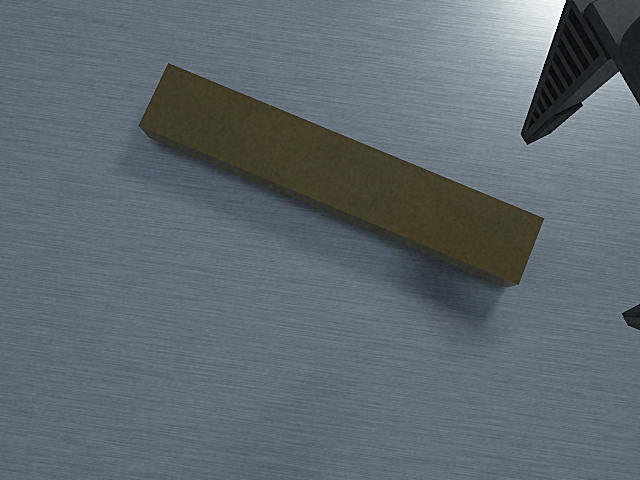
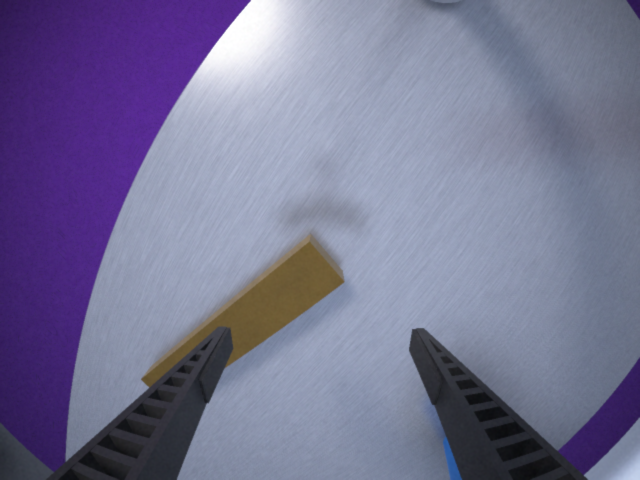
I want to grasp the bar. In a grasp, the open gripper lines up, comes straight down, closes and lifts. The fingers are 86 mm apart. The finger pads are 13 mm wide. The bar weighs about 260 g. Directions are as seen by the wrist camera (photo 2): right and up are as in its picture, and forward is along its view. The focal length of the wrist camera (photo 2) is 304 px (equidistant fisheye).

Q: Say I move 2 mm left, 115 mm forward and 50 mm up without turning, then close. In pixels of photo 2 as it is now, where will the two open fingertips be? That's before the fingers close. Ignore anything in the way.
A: (267, 236) and (370, 237)

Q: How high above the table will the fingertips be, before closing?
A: 7 mm

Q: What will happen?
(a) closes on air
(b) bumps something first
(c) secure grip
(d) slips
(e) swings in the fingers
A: d
